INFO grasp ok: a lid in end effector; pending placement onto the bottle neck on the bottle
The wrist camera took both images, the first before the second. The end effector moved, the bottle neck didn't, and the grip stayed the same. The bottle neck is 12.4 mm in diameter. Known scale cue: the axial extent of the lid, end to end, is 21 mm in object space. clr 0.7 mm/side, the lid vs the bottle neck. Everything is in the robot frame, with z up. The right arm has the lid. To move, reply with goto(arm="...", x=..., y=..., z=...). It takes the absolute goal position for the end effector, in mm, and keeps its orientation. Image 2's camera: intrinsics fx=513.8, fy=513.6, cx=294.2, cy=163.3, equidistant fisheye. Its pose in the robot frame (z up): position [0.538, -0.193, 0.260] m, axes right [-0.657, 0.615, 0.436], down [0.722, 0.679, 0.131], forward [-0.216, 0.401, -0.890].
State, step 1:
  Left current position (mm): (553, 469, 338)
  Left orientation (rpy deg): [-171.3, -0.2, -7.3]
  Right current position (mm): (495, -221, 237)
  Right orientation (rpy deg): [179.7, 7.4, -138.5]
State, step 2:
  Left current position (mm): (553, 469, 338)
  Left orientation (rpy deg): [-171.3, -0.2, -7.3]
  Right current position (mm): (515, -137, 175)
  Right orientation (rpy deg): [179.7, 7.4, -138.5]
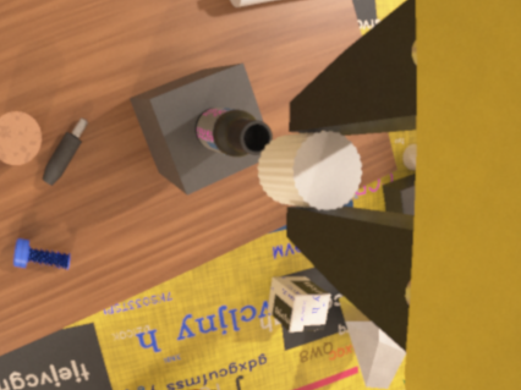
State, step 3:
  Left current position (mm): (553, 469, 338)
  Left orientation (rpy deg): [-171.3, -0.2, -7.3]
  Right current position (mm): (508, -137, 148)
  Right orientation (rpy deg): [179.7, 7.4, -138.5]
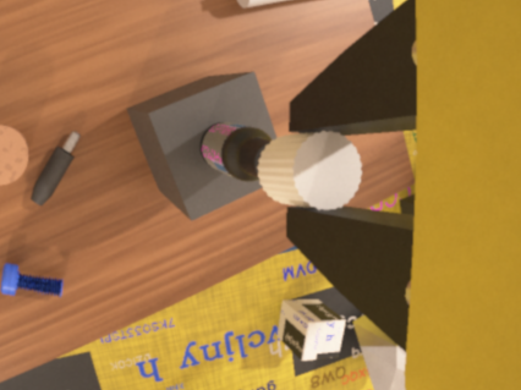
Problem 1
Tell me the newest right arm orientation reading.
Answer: [179.7, 7.4, -138.5]
